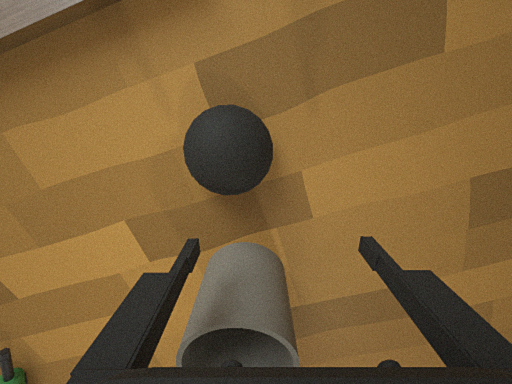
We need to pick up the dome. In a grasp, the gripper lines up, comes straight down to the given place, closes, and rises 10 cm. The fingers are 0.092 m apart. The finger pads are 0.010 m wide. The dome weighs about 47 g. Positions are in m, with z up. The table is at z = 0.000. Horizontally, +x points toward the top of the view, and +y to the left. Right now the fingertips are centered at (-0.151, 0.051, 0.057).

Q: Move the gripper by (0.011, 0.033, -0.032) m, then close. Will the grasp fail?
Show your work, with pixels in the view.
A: Open fingertips: (164, 205) and (294, 203)
Their height above the table: 0.025 m
Way in: clear.
Between the pads: nothing. They close 0.005 m to the side of it.
Answer: Yes

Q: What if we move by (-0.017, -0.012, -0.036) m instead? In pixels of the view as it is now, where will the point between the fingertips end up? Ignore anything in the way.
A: (289, 235)

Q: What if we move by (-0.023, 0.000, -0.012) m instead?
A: (275, 262)

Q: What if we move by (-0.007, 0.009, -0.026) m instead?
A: (262, 230)

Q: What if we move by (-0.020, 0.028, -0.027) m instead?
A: (236, 244)
